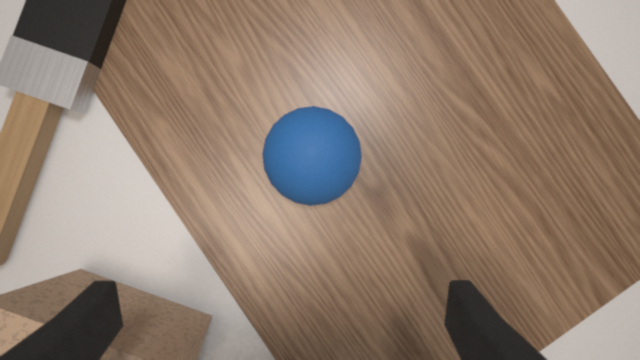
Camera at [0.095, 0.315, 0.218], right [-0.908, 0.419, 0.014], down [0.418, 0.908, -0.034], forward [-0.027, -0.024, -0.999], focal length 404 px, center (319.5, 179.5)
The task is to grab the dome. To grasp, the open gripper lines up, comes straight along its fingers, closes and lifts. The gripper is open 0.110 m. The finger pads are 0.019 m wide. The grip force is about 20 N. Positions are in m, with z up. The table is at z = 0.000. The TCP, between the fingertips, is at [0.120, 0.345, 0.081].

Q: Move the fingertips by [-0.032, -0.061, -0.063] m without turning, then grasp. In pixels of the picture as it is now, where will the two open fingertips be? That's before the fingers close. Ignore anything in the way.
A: [191, 130] and [411, 131]

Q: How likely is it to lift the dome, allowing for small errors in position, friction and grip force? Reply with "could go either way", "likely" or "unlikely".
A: could go either way

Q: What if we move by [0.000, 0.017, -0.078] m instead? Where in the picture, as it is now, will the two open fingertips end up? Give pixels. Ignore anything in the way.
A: [204, 294] and [412, 294]

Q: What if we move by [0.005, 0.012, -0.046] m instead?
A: [169, 306] and [415, 305]

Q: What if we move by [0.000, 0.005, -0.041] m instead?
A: [169, 290] and [421, 290]
